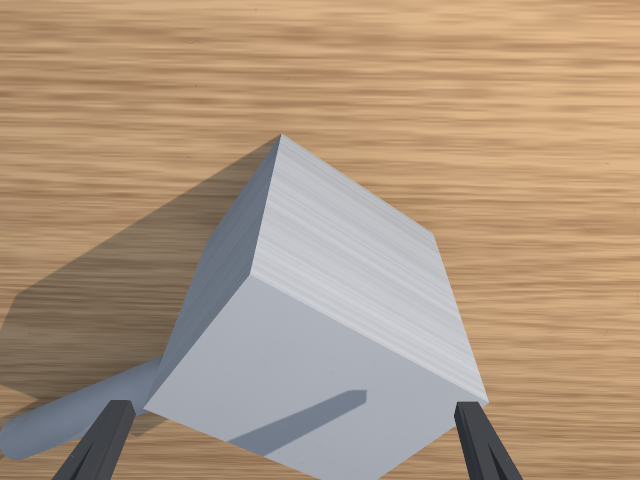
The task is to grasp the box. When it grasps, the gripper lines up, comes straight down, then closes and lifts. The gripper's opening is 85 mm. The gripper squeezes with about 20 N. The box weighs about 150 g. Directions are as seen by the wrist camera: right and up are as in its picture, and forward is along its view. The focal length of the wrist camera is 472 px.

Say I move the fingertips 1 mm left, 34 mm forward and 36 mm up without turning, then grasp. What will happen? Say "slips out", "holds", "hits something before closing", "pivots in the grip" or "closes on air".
slips out

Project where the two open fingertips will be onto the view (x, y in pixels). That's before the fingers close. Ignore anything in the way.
(171, 264) and (423, 264)

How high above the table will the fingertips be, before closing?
68 mm

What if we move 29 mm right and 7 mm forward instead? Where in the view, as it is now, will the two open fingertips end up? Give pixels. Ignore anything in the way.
(246, 399) and (551, 400)

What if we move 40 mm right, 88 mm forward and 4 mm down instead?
(298, 347) and (487, 348)
